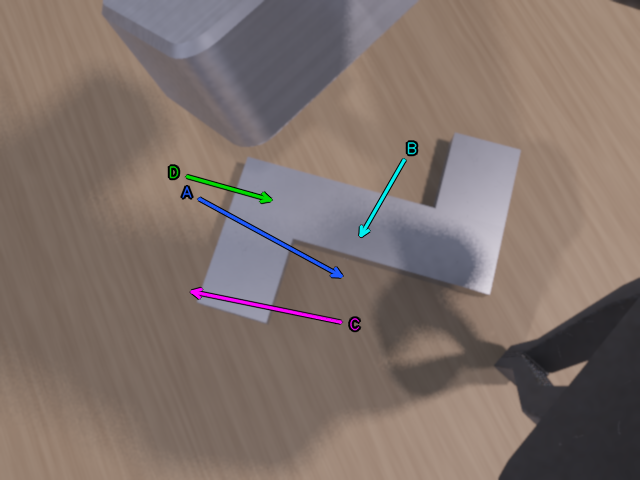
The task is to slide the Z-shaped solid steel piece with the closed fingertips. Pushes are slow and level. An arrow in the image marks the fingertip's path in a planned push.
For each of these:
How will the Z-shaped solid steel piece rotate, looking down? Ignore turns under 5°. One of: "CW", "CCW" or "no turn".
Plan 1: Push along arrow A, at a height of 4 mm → CCW
